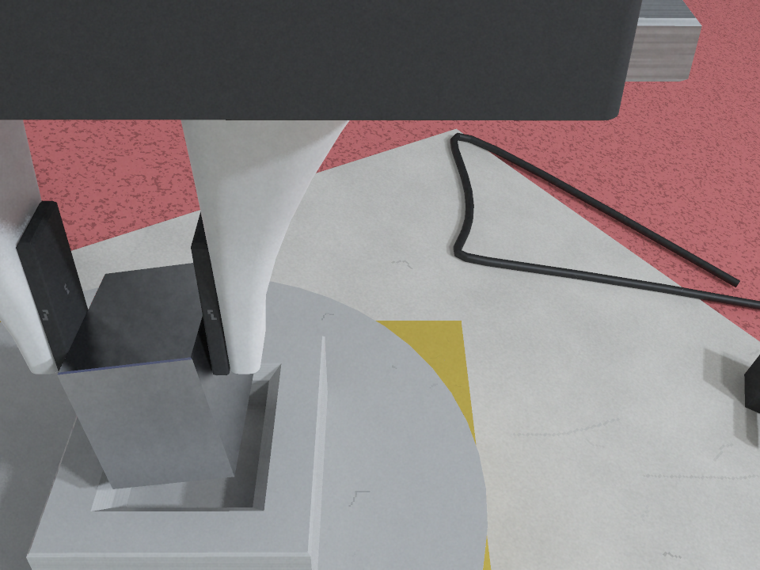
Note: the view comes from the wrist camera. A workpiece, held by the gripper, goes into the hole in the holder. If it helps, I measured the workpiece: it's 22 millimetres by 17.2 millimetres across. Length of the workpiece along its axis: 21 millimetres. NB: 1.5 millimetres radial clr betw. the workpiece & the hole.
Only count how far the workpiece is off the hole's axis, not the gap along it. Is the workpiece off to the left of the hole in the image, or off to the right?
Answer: It's off to the left.

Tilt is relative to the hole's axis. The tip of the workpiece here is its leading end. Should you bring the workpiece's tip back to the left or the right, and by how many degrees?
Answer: The left, 6.7°

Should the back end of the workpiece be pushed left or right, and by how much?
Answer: Right, 6.7°

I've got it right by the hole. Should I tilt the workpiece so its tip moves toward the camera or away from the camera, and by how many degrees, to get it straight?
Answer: Tip away from the camera, 7.3°

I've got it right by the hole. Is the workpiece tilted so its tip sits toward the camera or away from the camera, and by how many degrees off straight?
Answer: Tip toward the camera, 7.3°

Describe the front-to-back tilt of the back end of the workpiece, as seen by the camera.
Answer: Leaning away from the camera

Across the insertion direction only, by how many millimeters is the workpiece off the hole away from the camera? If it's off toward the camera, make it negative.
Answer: -2.1 mm

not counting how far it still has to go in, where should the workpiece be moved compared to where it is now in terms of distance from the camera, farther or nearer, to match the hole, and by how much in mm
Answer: farther, 2.1 mm
